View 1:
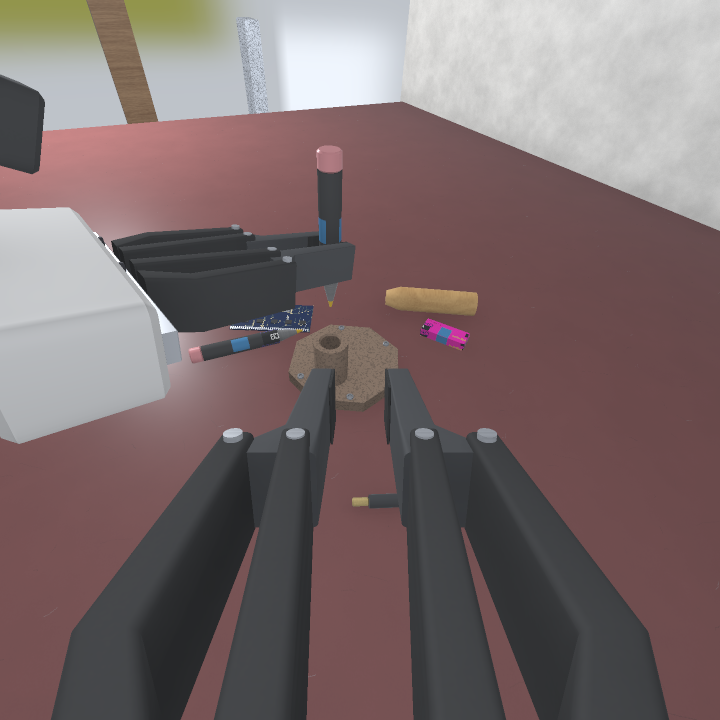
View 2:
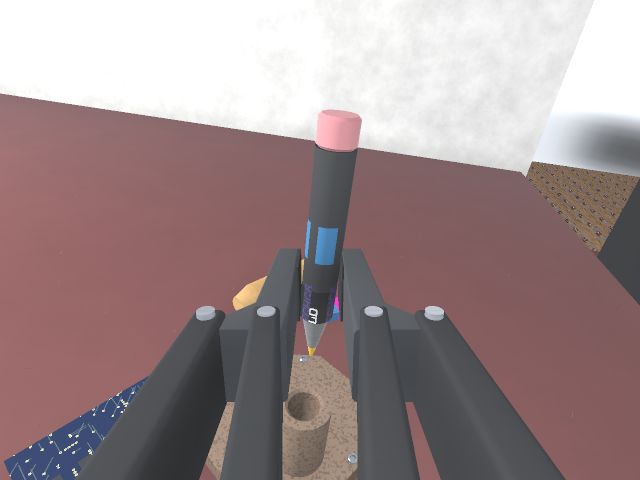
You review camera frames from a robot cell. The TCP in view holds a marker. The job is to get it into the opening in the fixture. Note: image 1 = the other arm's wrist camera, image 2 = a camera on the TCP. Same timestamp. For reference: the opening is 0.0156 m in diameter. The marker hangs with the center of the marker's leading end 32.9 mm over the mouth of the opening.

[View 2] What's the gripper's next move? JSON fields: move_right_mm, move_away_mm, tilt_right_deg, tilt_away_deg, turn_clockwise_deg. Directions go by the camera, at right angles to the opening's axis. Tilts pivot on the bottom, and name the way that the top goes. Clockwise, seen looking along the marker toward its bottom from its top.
{"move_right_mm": -0.3, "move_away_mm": -0.1, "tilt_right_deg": 0, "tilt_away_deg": 0, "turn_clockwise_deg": 0}
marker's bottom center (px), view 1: (330, 306)
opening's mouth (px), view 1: (330, 341)
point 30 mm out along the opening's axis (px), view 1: (330, 309)
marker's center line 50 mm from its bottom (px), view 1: (330, 240)
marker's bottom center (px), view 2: (311, 354)
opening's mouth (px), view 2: (304, 404)
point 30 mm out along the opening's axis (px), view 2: (309, 359)
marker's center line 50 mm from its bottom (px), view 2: (322, 257)
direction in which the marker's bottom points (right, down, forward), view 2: [-0.10, 0.87, 0.48]
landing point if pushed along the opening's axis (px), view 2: (305, 403)
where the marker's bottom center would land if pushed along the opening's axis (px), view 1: (331, 341)
